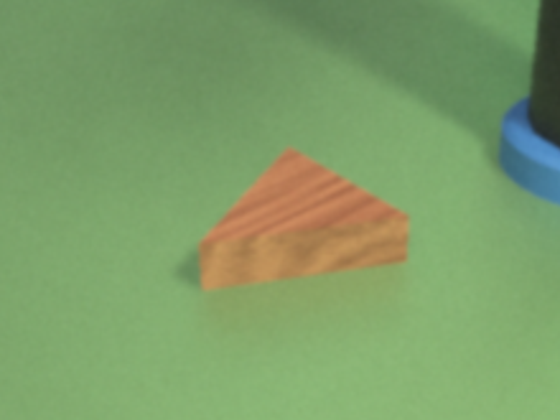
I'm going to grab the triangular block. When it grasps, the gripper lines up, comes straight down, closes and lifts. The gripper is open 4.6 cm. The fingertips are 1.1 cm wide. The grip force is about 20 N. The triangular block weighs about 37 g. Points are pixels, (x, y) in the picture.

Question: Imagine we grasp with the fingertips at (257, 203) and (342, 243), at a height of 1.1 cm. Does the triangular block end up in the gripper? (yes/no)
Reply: no
